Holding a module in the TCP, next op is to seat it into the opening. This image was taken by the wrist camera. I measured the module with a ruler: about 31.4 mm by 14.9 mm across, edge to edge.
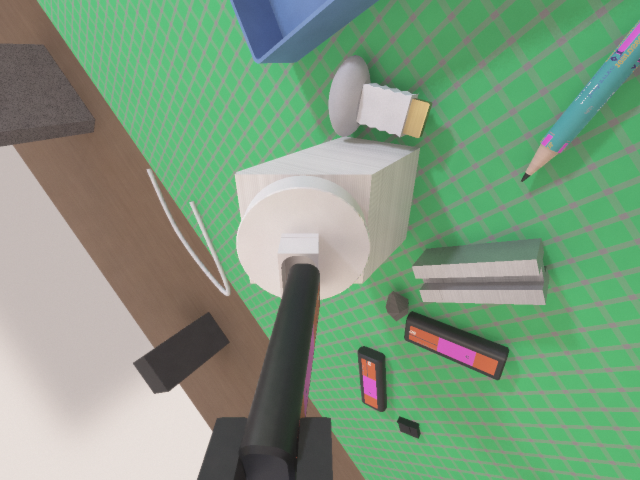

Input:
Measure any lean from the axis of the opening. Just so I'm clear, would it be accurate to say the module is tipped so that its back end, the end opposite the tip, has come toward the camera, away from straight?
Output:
No
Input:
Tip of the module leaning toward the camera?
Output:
Yes
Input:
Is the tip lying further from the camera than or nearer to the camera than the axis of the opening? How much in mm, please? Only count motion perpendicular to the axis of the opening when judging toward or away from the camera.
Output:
3.7 mm nearer
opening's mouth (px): (299, 283)
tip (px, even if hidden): (305, 287)
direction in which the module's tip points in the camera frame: [0.09, -0.54, 0.84]
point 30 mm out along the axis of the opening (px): (295, 325)
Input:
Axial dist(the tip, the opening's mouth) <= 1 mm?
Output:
no
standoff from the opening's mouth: 7.5 mm
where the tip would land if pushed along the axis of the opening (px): (306, 278)
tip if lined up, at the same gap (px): (298, 292)
